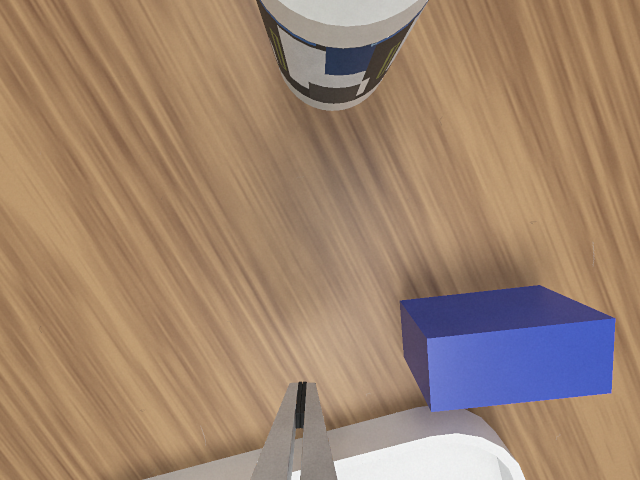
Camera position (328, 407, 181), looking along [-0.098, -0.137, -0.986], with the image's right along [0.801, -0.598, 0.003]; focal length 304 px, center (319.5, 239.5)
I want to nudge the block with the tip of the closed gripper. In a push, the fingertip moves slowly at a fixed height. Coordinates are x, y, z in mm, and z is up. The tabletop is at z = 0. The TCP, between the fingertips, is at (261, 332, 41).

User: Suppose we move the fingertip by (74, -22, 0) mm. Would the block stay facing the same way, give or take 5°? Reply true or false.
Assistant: false

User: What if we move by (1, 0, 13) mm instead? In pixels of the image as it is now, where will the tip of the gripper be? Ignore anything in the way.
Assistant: (302, 405)

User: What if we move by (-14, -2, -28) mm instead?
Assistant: (288, 373)
